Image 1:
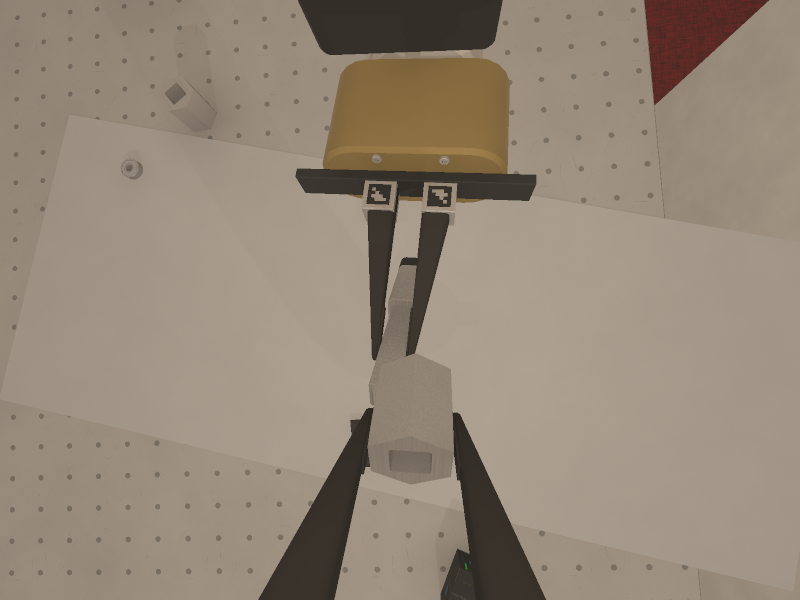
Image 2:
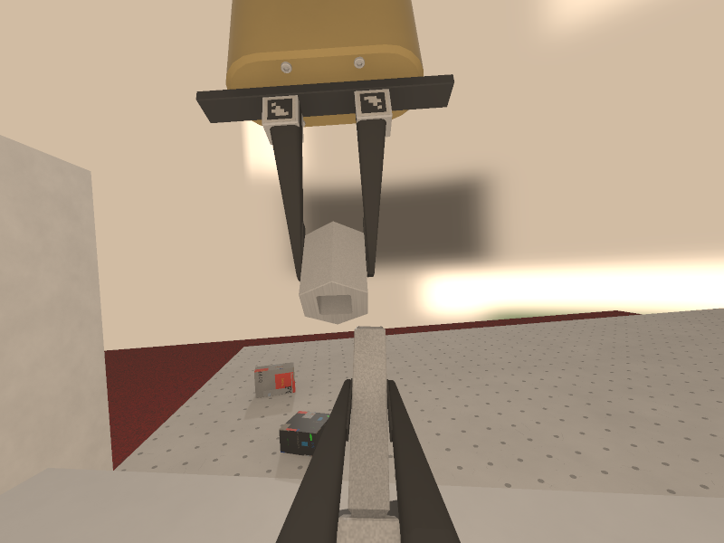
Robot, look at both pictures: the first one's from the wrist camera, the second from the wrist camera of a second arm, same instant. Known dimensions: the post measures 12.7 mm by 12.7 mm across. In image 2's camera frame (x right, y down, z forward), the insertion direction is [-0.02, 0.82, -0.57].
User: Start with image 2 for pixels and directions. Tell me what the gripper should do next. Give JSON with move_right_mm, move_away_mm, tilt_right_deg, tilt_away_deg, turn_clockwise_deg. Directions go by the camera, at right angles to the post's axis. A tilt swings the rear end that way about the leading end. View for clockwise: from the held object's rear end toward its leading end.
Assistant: {"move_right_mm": 14.6, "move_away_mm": 15.7, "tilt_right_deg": 3, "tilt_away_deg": -5, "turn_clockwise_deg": 0}
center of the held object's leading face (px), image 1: (415, 379)
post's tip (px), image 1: (383, 399)
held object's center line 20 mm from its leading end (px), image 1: (412, 426)
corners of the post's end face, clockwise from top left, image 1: (370, 389), (395, 391), (395, 409), (371, 406)
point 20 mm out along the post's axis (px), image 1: (373, 440)
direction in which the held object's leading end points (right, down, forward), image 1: [0.09, -0.62, 0.78]
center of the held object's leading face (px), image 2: (334, 305)
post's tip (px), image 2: (369, 330)
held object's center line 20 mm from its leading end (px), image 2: (335, 266)
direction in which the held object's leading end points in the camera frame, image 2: [0.04, 0.76, -0.64]
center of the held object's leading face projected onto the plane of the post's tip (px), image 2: (334, 312)
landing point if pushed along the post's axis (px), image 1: (416, 373)
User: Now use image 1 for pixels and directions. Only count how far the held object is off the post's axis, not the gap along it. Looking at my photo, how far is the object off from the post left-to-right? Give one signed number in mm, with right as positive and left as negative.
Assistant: +11.1 mm
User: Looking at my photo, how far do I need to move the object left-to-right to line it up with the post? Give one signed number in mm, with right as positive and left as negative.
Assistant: -11.1 mm
